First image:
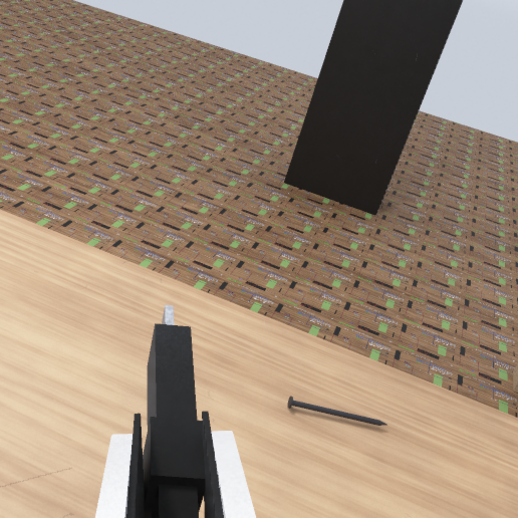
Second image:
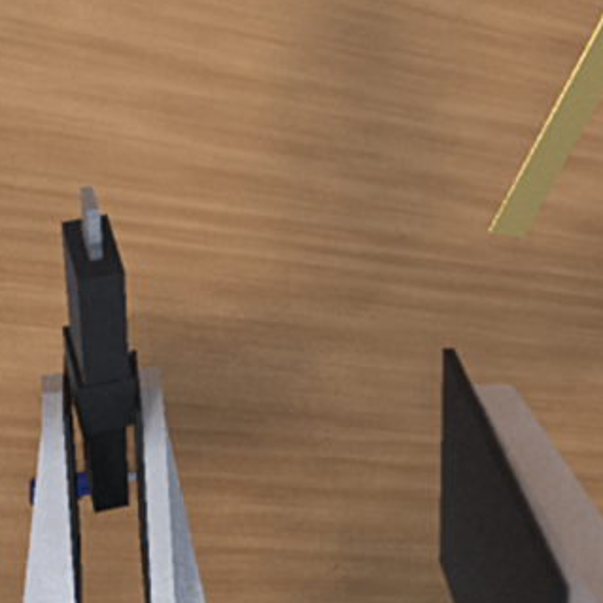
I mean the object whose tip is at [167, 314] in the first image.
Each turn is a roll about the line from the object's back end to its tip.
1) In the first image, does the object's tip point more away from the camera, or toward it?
away

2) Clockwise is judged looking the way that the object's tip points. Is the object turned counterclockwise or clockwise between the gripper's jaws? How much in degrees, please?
10 degrees clockwise
